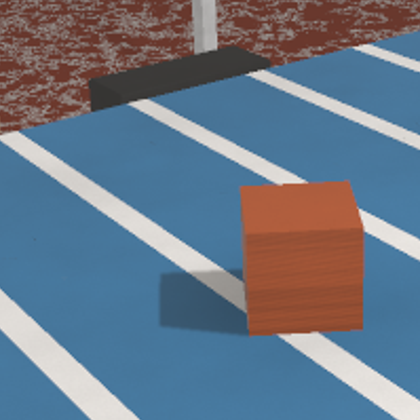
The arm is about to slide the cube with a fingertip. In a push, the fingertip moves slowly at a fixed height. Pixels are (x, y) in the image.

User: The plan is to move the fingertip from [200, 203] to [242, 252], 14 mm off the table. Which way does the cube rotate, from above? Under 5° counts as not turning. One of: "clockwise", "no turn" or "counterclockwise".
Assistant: counterclockwise
